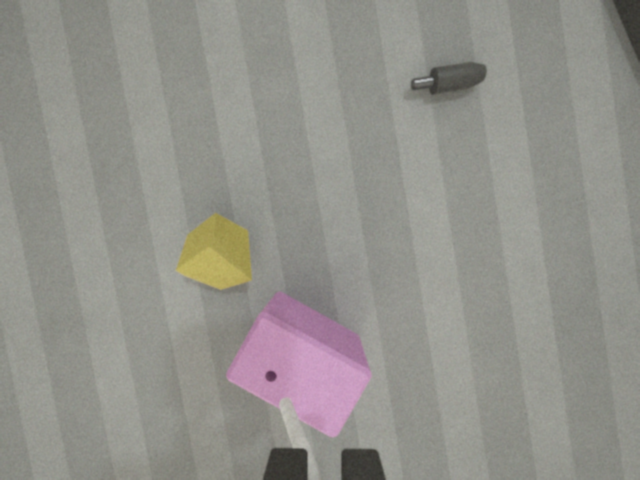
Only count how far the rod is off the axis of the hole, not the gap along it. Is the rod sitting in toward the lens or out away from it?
out
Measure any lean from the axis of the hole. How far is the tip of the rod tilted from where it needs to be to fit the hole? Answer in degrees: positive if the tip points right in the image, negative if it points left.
-20°
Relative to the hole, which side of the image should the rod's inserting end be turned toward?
Right
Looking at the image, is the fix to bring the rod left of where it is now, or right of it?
The fix is to bring it left.
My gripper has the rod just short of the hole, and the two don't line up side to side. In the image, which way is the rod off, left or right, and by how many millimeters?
Right, 8.4 mm
